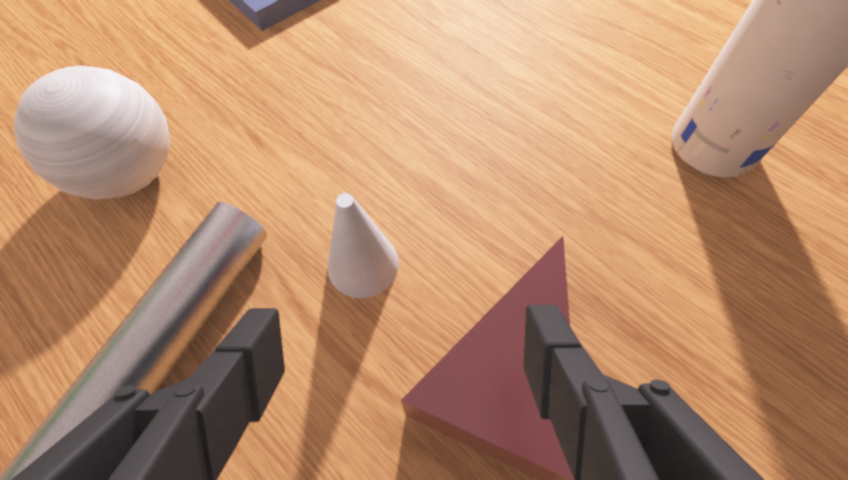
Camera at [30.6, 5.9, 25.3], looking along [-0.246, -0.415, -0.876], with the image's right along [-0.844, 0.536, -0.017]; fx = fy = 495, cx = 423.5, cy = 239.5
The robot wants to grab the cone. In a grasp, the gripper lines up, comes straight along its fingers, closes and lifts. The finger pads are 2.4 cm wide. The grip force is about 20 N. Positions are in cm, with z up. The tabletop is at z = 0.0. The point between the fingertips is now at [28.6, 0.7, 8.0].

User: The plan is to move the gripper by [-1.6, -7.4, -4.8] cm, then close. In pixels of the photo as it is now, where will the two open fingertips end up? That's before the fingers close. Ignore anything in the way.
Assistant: [275, 235] and [444, 232]

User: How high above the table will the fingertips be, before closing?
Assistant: 3.2 cm

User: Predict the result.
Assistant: It's held firmly, and lifts cleanly.

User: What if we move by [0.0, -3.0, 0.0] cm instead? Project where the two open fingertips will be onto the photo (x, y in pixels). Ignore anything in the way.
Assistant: [249, 276] and [475, 273]

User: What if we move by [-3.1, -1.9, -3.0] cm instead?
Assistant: [346, 290] and [542, 287]
